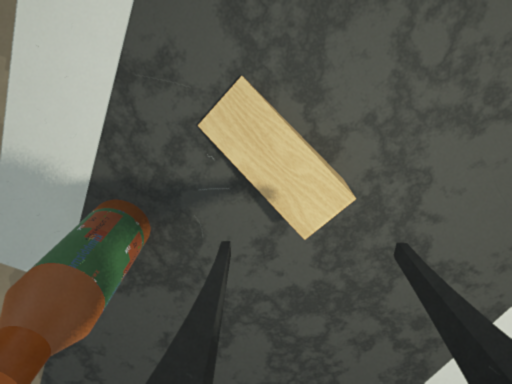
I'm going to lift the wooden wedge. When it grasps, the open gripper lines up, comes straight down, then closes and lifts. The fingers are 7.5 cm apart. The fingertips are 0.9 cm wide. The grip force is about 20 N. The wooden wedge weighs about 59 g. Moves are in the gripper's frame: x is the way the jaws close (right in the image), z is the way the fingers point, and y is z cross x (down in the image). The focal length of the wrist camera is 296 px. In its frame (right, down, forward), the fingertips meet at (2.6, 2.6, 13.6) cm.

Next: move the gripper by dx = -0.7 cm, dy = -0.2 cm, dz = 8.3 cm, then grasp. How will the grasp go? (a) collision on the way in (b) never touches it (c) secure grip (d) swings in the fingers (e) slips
a
